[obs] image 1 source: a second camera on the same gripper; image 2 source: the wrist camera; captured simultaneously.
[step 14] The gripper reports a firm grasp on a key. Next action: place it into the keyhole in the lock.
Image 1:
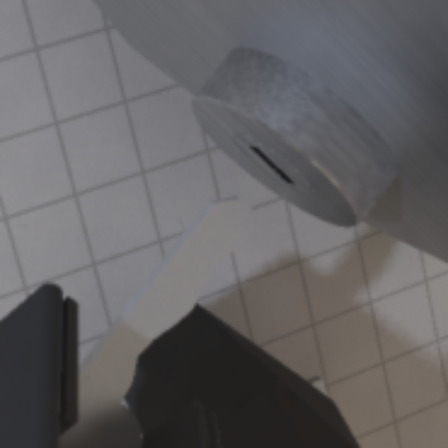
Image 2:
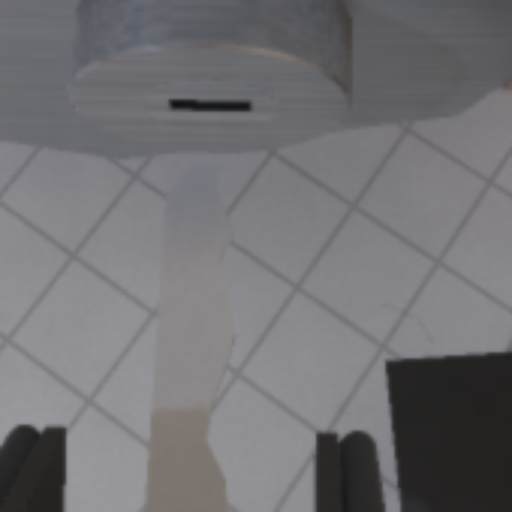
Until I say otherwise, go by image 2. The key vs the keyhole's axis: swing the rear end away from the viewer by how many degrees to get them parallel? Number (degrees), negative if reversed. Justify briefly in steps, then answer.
If it were straight, the key would be seen about 71° from end-on
It's seen about 70° from end-on
Its rear end leans 71 - 70 = 1° toward the viewer, so its tip points away from the viewer
Final answer: 1
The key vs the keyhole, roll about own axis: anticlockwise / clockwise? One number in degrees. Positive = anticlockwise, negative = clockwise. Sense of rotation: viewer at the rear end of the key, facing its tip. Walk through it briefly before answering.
Across its tip, its midline runs from (195, 168) to (218, 168)
Matched to the keyhole, that would run from (195, 168) to (218, 168)
So it's rolled about 0°
Final answer: 0
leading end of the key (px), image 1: (243, 202)
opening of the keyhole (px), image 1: (272, 164)
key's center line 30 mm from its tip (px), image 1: (105, 378)
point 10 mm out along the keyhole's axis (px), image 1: (227, 221)
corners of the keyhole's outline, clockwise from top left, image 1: (247, 144), (257, 146), (296, 184), (286, 181)
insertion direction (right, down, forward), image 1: [0.62, -0.78, 0.09]
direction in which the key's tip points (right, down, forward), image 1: [0.62, -0.78, 0.10]
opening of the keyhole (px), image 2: (210, 105)
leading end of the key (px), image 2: (207, 168)
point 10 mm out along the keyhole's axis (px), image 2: (205, 202)
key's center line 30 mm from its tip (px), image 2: (190, 499)
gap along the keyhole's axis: 6.6 mm
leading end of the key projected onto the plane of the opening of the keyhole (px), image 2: (210, 104)
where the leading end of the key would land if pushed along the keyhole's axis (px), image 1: (272, 164)
